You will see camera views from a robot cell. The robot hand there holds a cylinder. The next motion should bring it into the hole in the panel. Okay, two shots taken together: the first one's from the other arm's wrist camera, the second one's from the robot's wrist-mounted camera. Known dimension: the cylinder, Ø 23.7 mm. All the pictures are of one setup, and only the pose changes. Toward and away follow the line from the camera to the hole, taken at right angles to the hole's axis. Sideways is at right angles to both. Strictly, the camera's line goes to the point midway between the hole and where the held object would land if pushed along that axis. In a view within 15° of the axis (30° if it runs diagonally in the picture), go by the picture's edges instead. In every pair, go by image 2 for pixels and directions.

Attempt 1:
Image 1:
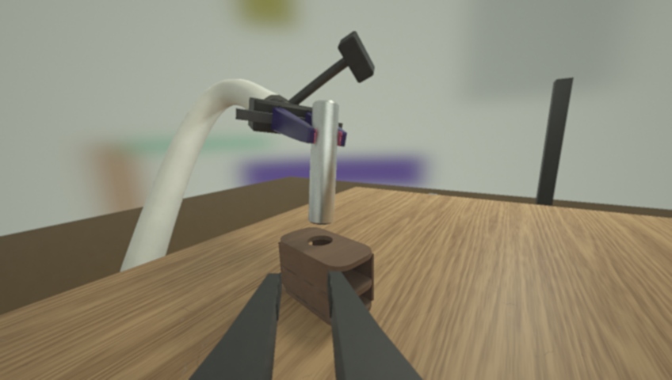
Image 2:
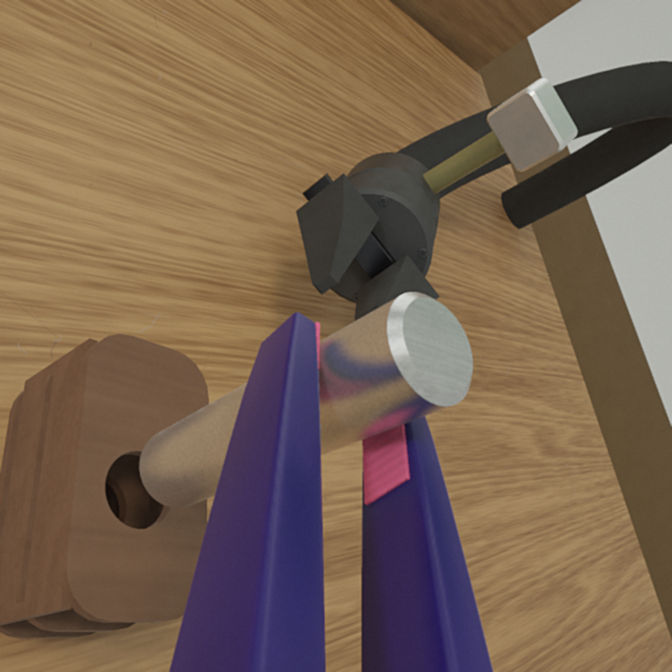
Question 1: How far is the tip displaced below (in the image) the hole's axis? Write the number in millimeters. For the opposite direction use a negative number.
-2.0
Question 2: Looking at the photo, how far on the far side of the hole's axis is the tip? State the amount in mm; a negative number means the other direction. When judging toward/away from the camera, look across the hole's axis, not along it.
+0.3
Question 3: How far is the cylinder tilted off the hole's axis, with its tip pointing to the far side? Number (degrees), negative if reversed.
+8
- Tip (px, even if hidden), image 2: [173, 469]
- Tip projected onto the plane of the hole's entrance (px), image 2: [139, 483]
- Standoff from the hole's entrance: 18.3 mm

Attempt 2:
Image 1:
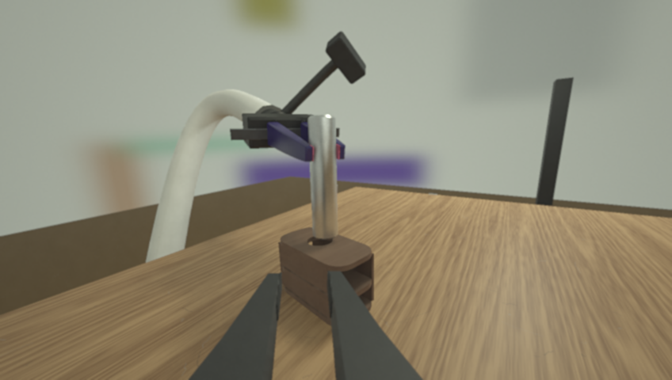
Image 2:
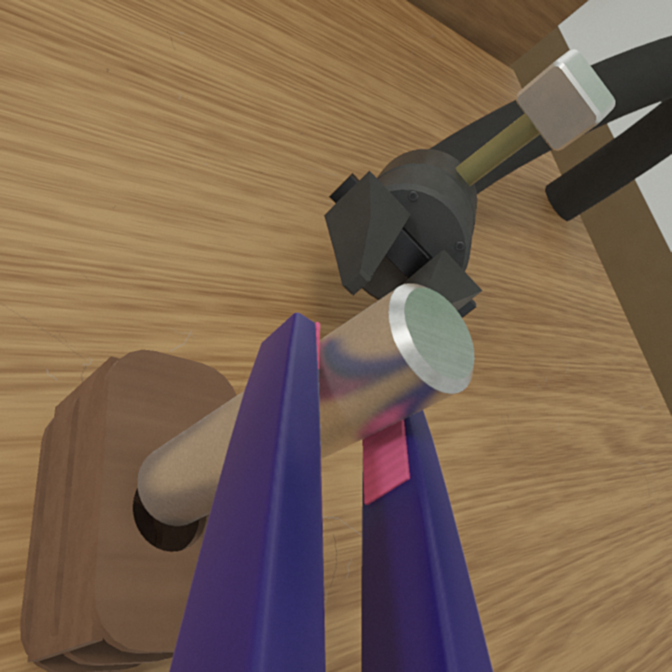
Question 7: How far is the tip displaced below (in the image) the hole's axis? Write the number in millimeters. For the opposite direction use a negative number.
-5.7
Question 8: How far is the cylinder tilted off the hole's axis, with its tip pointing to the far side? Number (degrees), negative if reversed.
+1
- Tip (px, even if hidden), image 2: [171, 487]
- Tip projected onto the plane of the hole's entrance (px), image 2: [163, 492]
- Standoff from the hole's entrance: 5.2 mm

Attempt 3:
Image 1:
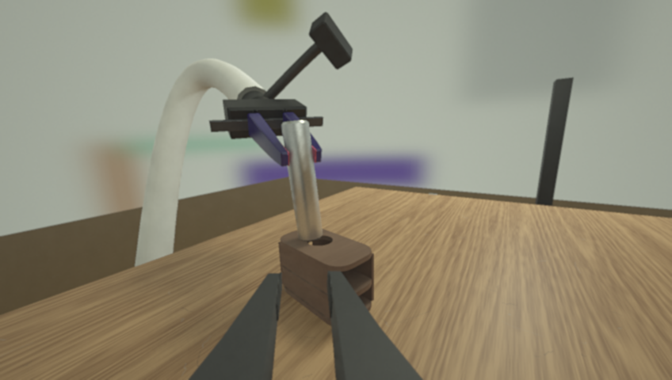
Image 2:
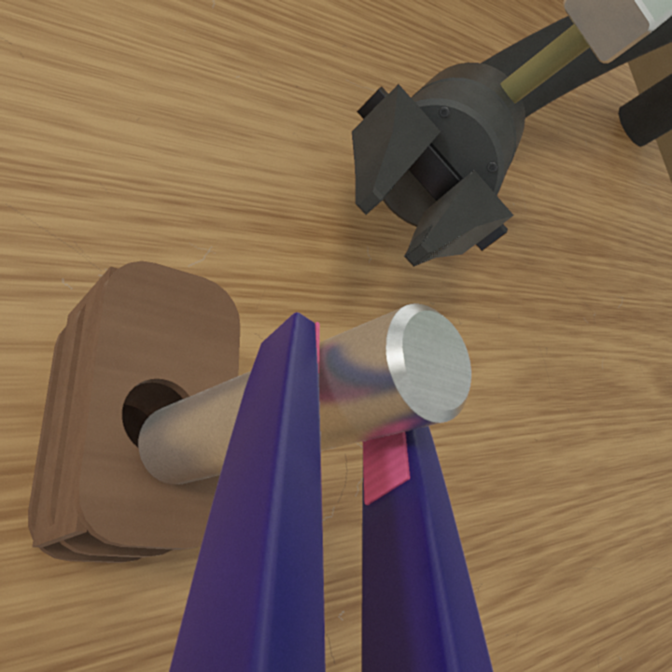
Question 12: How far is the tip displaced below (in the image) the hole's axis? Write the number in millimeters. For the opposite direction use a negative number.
+9.6
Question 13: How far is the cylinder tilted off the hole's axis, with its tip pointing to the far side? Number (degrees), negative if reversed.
-1
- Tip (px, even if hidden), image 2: [172, 445]
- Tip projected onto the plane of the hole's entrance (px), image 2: [169, 447]
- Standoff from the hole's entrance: 1.9 mm

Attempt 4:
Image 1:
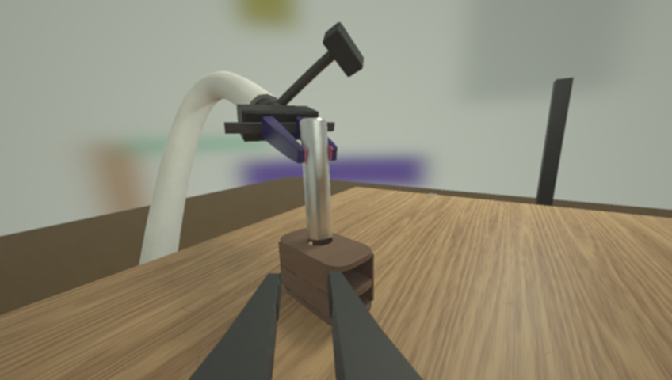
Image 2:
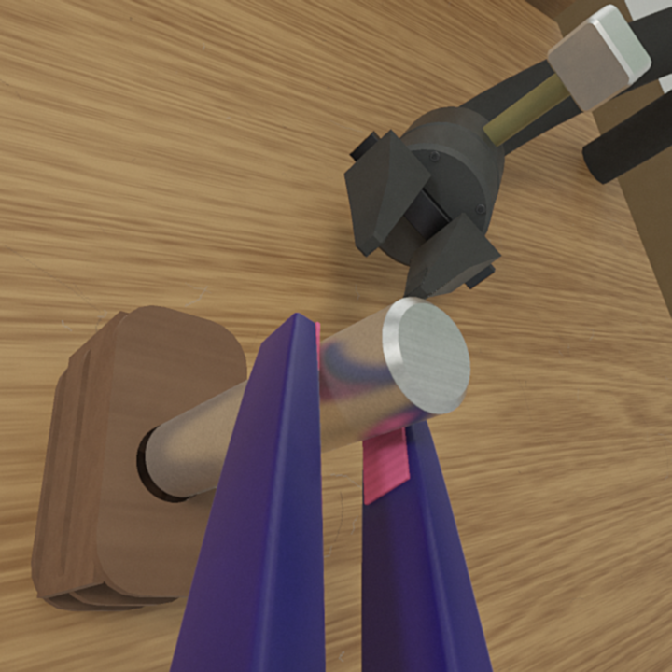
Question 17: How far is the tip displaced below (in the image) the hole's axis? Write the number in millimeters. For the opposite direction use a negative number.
-0.3
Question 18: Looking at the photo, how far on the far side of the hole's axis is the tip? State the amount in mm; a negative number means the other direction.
+0.3
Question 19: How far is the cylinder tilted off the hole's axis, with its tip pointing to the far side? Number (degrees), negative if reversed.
+3
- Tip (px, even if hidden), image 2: [179, 458]
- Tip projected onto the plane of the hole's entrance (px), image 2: [174, 461]
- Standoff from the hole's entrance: 3.3 mm

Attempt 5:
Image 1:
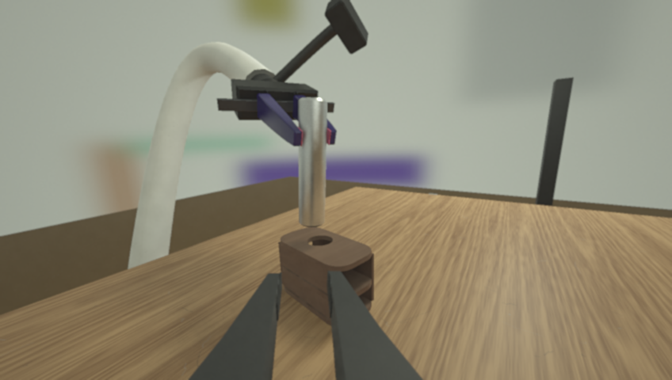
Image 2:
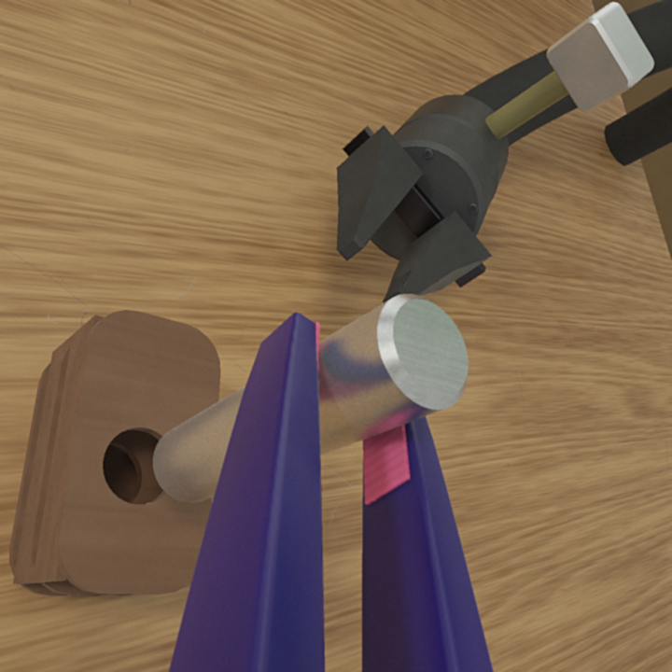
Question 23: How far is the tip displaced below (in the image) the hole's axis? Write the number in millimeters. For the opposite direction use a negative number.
+4.7
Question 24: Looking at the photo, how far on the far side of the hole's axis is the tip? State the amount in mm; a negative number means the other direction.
+5.8
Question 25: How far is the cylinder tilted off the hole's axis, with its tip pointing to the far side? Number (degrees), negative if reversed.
+1
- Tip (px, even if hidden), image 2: [187, 465]
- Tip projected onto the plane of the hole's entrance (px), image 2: [161, 473]
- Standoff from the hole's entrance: 18.5 mm
